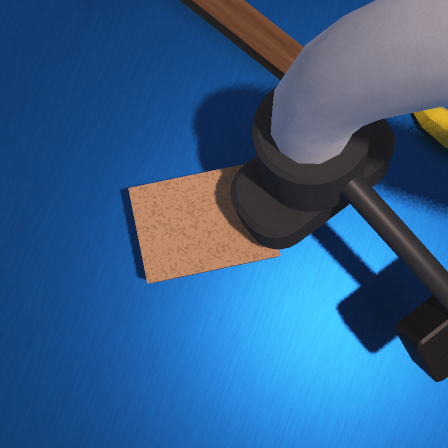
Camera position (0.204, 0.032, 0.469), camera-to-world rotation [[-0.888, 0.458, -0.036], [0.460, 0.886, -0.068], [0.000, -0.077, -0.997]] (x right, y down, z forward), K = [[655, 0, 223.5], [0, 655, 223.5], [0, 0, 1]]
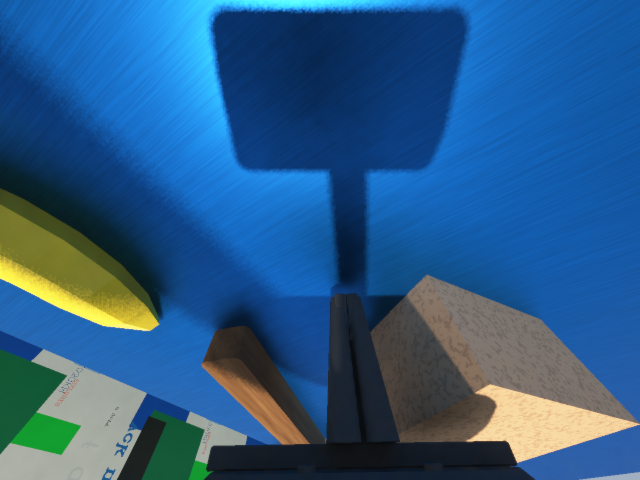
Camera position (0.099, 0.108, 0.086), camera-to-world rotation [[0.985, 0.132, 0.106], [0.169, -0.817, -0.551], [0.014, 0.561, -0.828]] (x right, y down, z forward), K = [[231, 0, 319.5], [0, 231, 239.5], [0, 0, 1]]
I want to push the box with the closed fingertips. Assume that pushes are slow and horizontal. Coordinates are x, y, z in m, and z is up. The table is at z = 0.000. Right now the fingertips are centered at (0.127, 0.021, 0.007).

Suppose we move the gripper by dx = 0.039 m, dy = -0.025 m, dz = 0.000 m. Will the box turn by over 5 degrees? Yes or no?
Yes

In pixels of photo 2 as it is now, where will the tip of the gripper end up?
(401, 334)
